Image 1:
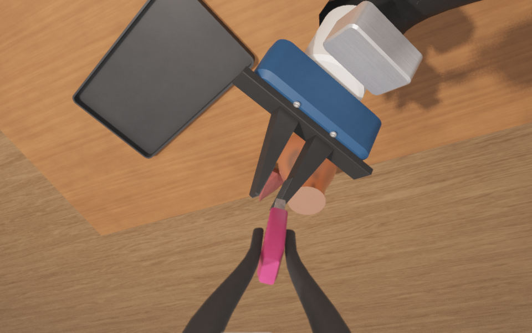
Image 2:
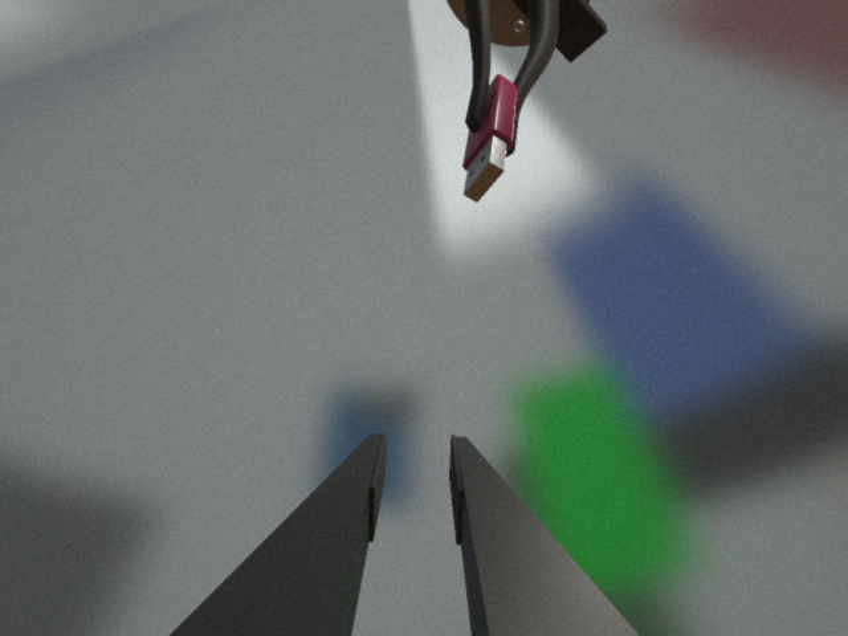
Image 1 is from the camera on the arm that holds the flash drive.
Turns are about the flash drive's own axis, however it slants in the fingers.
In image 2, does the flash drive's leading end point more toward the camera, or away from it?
toward
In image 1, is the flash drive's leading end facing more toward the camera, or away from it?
away
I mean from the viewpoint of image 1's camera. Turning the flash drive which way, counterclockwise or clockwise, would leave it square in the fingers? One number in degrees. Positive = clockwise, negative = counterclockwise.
-10
